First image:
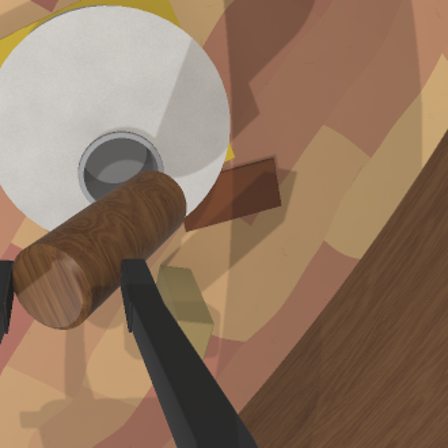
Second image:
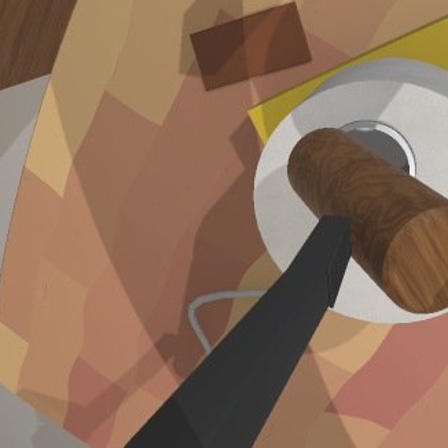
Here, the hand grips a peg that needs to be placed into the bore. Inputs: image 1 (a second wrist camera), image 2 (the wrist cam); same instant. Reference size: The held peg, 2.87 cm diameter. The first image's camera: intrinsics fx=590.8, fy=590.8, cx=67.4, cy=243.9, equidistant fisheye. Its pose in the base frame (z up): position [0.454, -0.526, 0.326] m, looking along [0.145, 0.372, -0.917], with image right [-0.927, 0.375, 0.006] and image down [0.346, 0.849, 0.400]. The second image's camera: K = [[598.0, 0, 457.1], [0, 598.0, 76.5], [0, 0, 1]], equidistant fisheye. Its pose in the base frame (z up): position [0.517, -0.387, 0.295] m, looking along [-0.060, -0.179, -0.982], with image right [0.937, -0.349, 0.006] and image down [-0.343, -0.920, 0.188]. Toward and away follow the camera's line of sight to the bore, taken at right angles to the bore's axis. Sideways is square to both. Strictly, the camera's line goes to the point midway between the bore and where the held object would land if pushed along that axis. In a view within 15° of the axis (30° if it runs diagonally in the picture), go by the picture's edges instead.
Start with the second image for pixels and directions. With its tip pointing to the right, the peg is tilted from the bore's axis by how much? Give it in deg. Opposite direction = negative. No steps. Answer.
-26
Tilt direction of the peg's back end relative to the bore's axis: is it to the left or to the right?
right
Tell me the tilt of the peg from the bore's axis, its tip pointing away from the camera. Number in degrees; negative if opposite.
16
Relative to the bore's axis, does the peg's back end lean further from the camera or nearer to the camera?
nearer
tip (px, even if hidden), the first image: (156, 202)
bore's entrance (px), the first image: (121, 174)
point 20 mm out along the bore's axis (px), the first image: (125, 188)
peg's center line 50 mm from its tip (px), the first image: (101, 246)
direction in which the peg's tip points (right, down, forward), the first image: [0.50, -0.37, 0.78]
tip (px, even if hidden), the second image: (323, 165)
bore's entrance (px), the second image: (367, 168)
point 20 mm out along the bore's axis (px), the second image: (359, 187)
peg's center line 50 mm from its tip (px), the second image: (379, 213)
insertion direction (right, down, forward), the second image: [-0.01, -0.19, 0.98]
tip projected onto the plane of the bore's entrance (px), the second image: (332, 150)
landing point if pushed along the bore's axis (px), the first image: (150, 189)
